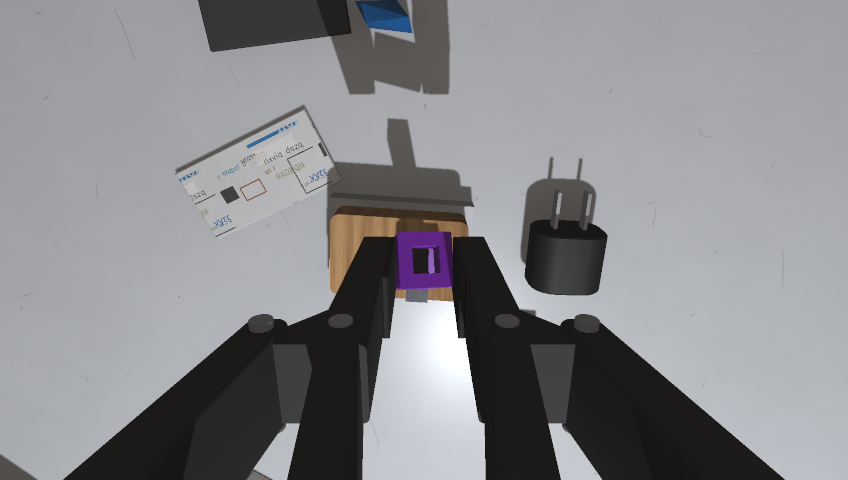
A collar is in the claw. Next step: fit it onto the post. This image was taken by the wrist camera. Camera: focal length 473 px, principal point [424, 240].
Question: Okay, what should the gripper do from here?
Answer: Tilt the collar's tail end 14 degrees left and 28 degrees away from the camera, pivoting on its leading end. Roll it 4 degrees clockwise, as seen from its tail end. Shift the collar 1.1 mm left and 14.0 mm away from the camera. Then guide it straight on.
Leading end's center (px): [421, 261]
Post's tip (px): [417, 292]
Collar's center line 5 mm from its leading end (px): [425, 260]
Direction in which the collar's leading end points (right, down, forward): [-0.25, 0.16, 0.96]
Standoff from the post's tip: 7.7 mm
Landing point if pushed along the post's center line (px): [421, 253]
